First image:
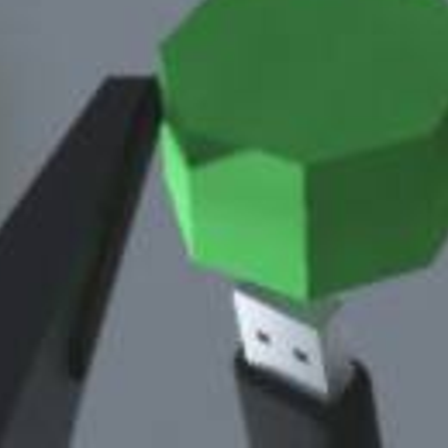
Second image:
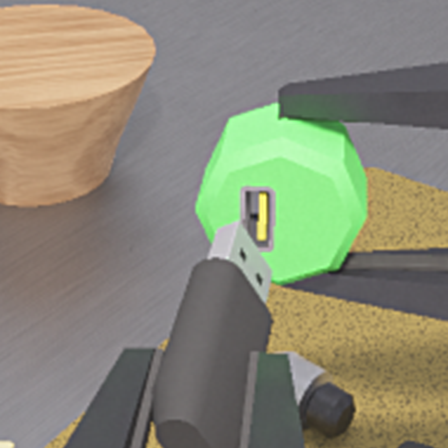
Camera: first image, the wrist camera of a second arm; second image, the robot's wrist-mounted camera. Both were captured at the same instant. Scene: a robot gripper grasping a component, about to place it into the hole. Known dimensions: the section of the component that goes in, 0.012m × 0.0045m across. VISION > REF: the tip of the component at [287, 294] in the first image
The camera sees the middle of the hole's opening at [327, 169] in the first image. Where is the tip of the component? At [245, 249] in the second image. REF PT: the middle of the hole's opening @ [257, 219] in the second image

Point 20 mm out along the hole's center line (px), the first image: [330, 314]
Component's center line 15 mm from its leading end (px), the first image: [304, 388]
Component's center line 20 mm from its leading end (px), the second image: [223, 331]
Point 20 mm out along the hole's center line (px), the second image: [246, 281]
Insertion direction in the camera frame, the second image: [0.06, -0.36, 0.93]
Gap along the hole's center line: 17.8 mm
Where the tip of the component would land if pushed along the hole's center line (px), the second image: [255, 196]
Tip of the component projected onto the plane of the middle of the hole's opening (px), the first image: [282, 166]
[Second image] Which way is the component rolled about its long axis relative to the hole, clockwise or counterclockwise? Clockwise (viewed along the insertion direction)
Counterclockwise
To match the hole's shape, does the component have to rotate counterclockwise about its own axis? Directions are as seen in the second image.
No
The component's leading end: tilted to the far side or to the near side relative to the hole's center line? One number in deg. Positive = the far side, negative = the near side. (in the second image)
-6
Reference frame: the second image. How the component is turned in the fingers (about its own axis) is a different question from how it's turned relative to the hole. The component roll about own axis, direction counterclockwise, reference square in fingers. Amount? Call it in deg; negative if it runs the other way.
31
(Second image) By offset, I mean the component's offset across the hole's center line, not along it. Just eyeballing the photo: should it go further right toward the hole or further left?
It should go further right.
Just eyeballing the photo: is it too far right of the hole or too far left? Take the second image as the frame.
It's too far left.
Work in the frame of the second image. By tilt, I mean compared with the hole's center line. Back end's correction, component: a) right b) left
a
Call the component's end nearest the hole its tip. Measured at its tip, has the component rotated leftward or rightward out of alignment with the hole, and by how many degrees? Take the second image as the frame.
Rightward, 3°
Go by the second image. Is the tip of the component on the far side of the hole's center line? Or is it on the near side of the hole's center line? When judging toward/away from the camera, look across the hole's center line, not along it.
Near side
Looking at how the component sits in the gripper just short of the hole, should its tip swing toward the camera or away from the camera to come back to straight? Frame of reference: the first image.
Its tip should swing 3° away from the camera.
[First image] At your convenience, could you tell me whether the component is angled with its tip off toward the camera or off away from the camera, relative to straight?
Toward
